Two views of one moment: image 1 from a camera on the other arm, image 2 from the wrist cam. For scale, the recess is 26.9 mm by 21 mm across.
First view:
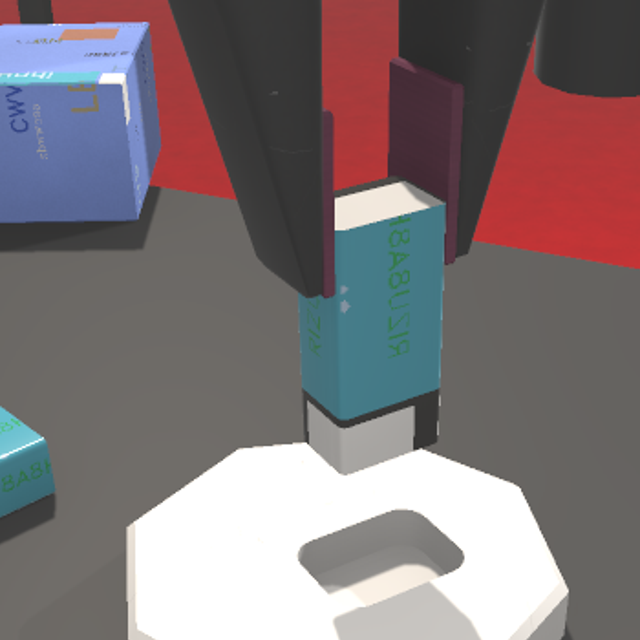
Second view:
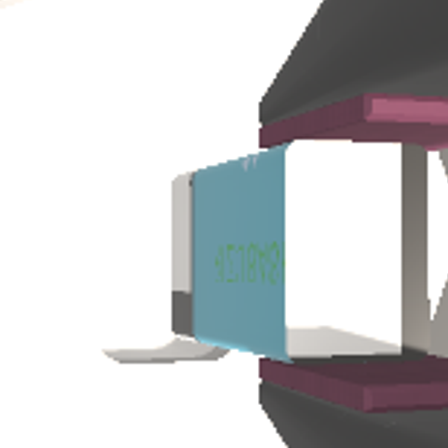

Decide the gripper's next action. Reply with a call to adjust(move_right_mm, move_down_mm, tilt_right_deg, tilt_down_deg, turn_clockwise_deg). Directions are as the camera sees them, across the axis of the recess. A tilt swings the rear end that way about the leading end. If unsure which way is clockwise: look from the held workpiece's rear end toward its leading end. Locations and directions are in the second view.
adjust(-1.3, 1.3, 0, 0, 0)
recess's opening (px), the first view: (380, 555)
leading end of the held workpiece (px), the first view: (370, 439)
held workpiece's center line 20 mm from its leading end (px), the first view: (370, 334)
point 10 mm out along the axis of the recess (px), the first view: (380, 511)
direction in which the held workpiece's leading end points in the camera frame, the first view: [0.02, 0.82, 0.57]
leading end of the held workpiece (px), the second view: (226, 256)
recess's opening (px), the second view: (169, 265)
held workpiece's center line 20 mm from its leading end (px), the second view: (279, 254)
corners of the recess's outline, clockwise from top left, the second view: (92, 166), (242, 170), (242, 360), (92, 365)
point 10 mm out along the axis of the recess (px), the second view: (186, 266)
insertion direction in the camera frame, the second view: [-0.37, 0.00, 0.93]
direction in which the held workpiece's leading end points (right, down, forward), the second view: [-0.38, 0.01, 0.93]
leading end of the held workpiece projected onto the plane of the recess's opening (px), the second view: (178, 256)
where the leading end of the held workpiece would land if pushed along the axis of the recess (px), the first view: (370, 554)
